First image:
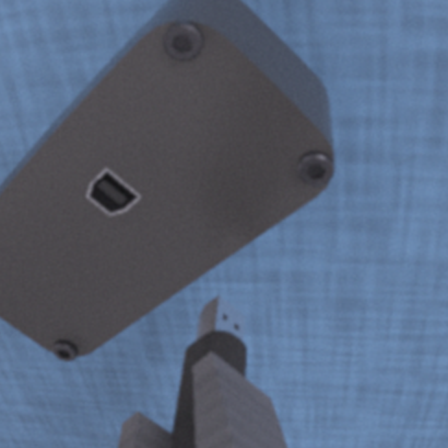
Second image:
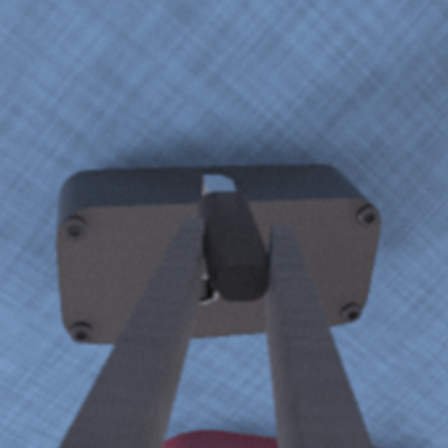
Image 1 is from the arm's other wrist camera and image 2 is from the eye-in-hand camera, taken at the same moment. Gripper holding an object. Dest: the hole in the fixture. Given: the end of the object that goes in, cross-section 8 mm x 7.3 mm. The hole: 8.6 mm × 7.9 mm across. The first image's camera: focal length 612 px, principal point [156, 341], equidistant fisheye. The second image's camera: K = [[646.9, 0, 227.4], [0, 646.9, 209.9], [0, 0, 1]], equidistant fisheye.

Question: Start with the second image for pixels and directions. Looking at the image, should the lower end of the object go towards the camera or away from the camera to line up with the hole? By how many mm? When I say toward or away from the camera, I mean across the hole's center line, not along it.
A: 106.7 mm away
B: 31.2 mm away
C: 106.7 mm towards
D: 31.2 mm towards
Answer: B
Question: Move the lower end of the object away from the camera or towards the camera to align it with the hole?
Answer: Away
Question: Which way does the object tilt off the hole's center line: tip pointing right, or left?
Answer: Right
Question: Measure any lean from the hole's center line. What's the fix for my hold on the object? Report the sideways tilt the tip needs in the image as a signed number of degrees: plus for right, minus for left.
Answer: -5°
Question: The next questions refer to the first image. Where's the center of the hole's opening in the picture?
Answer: [111, 194]
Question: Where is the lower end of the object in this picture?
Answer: [220, 313]
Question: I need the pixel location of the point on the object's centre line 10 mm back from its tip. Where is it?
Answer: [216, 344]
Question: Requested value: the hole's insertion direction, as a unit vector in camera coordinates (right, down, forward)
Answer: [0.20, -0.72, 0.66]
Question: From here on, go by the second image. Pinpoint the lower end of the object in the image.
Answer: [217, 189]
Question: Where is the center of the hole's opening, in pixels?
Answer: [202, 290]
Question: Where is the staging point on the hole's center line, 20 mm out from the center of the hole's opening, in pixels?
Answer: [216, 330]
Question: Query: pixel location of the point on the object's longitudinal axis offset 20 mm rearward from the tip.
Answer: [226, 224]
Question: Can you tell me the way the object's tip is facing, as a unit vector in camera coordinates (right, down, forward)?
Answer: [-0.12, -0.43, 0.90]
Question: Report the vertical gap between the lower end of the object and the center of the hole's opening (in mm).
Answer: 6.5
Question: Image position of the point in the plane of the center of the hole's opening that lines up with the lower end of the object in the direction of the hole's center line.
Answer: [212, 180]
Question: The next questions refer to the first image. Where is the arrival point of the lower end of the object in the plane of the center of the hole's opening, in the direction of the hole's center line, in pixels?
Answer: [223, 293]
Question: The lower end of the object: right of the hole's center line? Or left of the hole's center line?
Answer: Right
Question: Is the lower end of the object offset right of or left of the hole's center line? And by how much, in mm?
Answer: 29.2 mm right
